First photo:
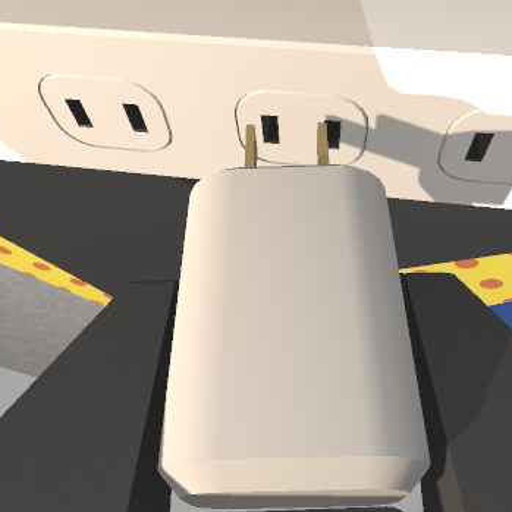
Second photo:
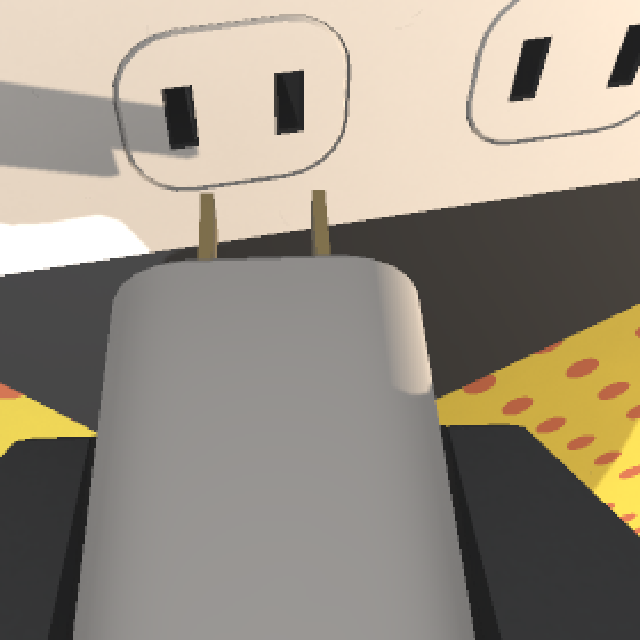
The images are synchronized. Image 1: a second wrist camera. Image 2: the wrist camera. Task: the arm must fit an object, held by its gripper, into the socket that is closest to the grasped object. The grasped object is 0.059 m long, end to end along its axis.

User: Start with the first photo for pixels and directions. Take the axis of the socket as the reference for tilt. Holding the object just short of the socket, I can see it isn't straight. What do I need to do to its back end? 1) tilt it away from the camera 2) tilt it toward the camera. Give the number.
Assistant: 1
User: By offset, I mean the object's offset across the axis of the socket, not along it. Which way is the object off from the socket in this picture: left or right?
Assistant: left
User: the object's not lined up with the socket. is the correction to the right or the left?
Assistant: to the right
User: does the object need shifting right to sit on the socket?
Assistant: yes
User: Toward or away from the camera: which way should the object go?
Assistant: Away from the camera
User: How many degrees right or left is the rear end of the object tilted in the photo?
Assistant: 8.9° right.
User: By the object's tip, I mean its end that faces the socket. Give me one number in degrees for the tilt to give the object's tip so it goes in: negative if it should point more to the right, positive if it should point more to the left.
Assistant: -8.9°
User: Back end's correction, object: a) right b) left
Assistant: b
